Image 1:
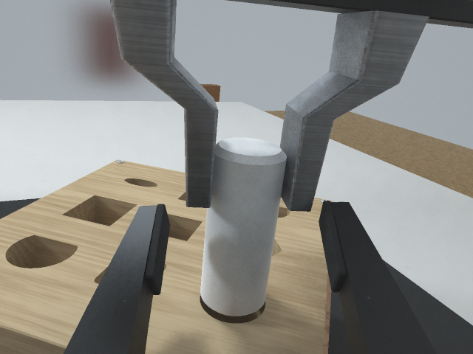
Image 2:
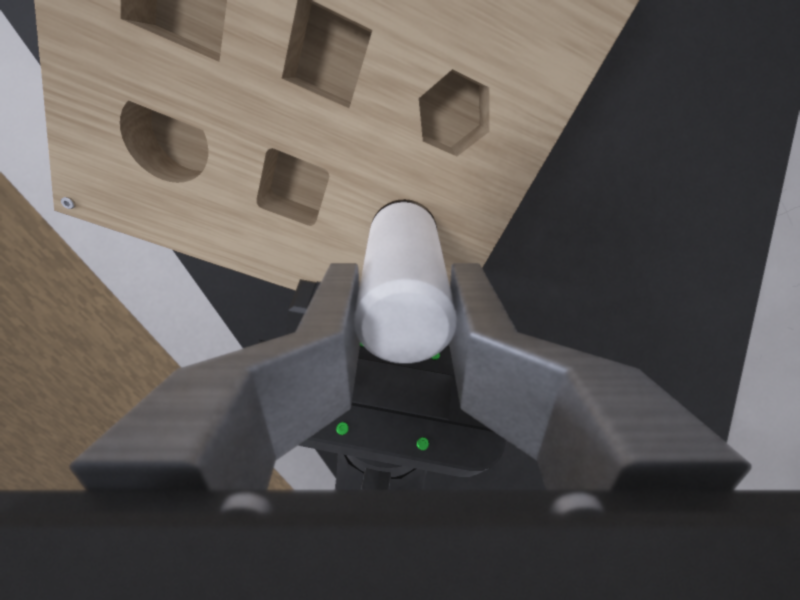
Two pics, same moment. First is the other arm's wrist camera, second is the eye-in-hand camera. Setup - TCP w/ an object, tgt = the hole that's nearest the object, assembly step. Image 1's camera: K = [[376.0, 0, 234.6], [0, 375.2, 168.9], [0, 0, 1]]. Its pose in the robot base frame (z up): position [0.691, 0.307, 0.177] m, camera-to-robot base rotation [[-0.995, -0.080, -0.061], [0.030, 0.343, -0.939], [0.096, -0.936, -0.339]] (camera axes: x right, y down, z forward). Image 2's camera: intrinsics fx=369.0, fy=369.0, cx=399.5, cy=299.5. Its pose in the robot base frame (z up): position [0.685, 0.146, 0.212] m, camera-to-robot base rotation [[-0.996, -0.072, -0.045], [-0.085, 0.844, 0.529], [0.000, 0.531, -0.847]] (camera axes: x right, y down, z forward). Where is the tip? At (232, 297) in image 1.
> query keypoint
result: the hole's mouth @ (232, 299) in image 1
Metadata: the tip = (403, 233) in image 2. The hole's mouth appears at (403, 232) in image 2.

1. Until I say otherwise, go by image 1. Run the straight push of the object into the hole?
Yes. It's lined up and straight, so slide it straight in.
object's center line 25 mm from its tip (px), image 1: (239, 237)
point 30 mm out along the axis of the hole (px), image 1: (241, 226)
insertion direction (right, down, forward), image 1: [-0.10, 0.94, 0.34]
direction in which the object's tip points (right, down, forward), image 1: [-0.10, 0.94, 0.34]
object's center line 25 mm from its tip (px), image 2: (404, 264)
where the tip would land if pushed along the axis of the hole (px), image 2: (403, 232)
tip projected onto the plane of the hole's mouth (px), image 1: (232, 299)
